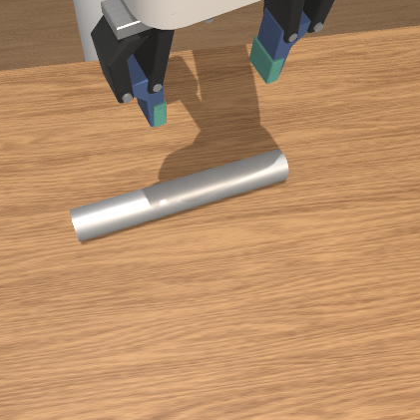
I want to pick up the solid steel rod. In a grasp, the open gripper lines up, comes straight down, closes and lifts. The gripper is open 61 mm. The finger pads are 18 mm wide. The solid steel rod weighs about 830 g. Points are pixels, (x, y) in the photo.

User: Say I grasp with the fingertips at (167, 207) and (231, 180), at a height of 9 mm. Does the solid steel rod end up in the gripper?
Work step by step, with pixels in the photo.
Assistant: Way in: a finger hits the solid steel rod at (236, 170).
Answer: No
